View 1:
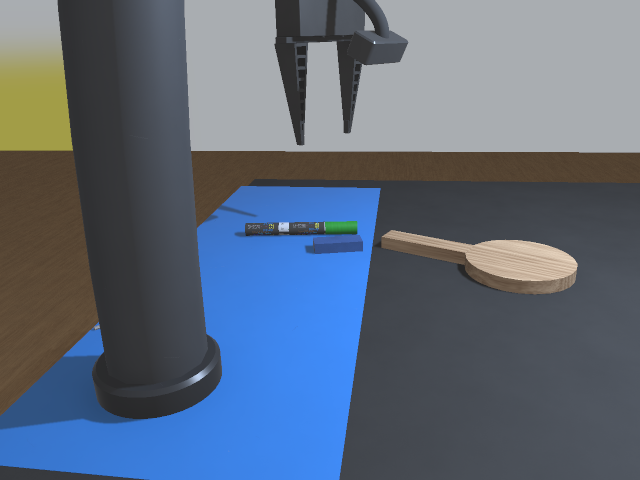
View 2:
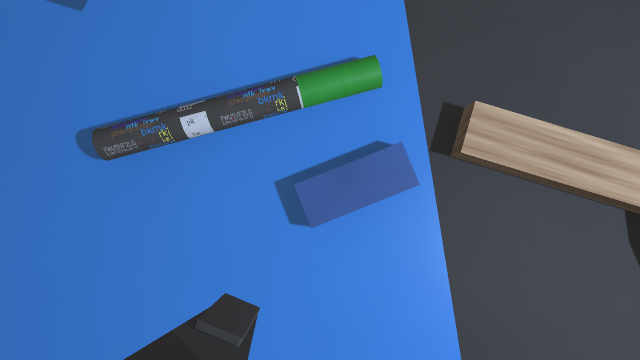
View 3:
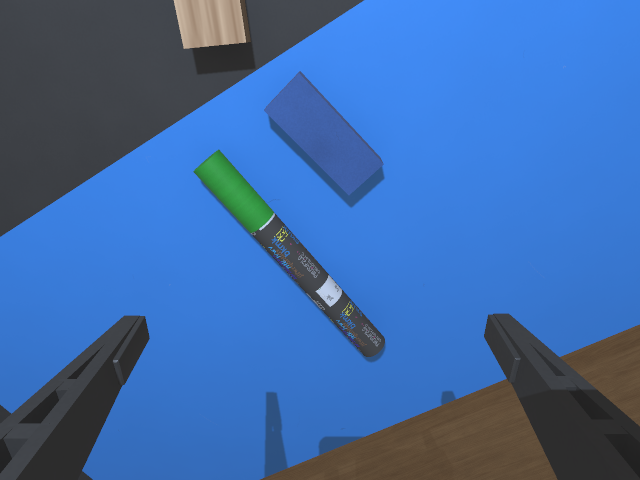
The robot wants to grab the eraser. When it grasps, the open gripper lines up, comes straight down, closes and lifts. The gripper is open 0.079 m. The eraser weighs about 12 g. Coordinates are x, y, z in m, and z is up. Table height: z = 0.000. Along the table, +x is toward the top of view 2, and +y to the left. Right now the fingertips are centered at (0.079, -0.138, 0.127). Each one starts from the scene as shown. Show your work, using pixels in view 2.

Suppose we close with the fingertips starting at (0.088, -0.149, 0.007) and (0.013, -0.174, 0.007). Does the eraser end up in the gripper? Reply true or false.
Open fingertips: (345, 145) and (398, 299)
Their height above the table: 0.007 m
Way in: clear.
The fingers overlap it by 0.006 m from their tips.
Width at the pads: 0.022 m
Once gripped, the pads press on it head-on.
Weight: about 12 g
Center of mass: (355, 185), 0.002 m horizontally from the middle of where it's gripped
The pads can hold that.
Answer: true

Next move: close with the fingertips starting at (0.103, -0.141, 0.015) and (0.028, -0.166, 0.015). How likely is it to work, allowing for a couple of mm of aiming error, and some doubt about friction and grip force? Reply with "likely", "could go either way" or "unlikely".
Open fingertips: (330, 110) and (384, 270)
Their height above the table: 0.015 m
Way in: clear.
Between the pads: nothing. They close 0.003 m short of it.
Answer: unlikely
